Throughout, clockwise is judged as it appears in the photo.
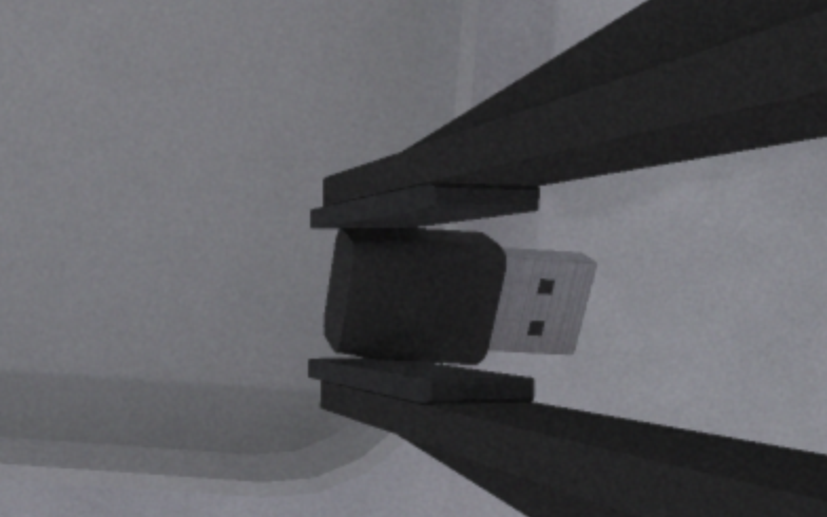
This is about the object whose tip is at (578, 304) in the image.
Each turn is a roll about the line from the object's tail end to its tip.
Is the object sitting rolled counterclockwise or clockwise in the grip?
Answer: clockwise
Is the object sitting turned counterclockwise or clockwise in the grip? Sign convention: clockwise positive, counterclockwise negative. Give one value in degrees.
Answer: 19.0
